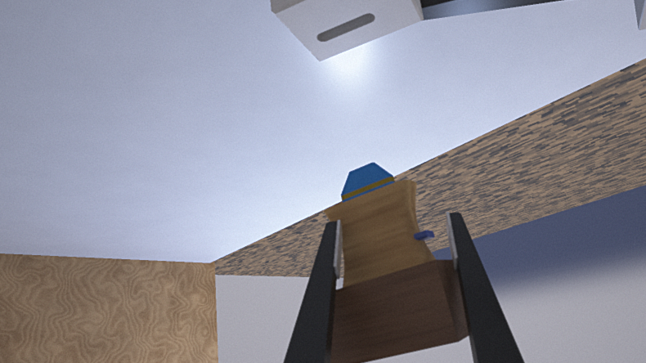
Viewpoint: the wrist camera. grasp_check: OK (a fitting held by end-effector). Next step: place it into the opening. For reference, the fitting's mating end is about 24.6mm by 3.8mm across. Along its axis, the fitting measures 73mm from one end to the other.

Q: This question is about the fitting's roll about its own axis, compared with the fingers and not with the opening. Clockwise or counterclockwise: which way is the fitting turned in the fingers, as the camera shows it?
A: counterclockwise
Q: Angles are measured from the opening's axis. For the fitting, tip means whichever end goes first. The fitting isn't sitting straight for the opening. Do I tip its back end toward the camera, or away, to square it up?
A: Toward
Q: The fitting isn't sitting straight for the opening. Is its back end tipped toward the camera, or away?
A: Away
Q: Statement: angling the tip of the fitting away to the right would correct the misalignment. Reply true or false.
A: true
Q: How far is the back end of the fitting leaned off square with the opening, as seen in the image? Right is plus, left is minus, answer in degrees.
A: 5.8°
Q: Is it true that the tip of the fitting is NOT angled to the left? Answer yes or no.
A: no
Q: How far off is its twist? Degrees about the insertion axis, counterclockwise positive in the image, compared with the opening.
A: +5.2
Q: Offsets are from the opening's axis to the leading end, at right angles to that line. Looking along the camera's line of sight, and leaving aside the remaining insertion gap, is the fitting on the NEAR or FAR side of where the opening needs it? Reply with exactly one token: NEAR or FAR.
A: FAR
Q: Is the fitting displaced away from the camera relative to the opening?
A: Yes
